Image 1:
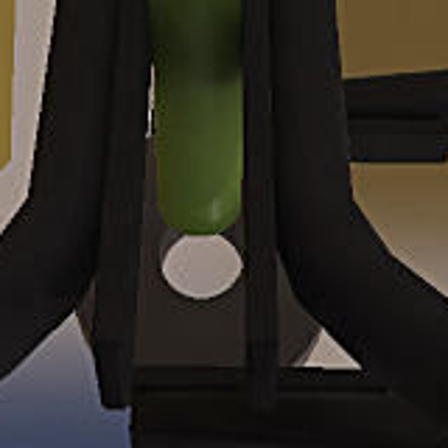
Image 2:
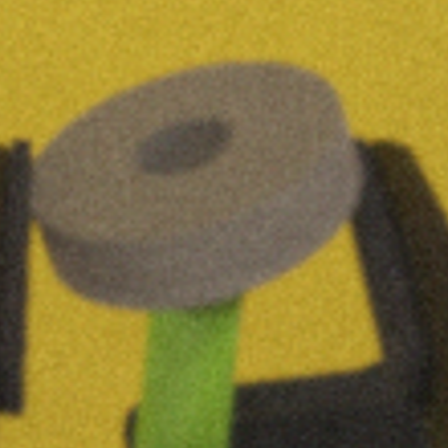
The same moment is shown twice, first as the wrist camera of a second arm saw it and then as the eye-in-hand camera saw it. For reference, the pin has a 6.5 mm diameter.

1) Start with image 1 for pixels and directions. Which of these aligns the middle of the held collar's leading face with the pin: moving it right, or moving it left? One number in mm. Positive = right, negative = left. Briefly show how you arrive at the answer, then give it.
Leading end at (201, 252), pin at (199, 201)
Gap along the axis ≈ 6.0 mm
Pushed straight on, it lands at (200, 202)
Its miss has a component of 1.1 px right
Scale that way ≈ 12.91 px/mm
Offset = 1.1 / 12.91 = 0.1 mm
Answer: -0.1
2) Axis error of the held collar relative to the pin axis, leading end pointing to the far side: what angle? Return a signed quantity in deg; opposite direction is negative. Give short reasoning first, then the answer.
Leading end at (201, 252)
10 mm back along its center line: (203, 289)
If it were straight, that would be at (203, 330)
The difference has a component of 36.6 px to the far side
At about 10.63 px/mm, that's 36.6 / 10.63 = 3.4 mm
Its tail end leans asin(3.4 / 10) = 20° that way, so its leading end points to the near side
Answer: -20
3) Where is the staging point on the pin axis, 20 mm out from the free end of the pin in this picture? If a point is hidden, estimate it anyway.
(202, 359)
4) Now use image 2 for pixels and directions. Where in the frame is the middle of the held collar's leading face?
(205, 216)
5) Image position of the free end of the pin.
(197, 289)
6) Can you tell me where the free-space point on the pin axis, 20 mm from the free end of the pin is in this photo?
(222, 27)
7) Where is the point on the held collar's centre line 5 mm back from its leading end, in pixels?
(185, 154)
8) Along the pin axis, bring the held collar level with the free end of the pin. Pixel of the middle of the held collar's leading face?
(197, 290)
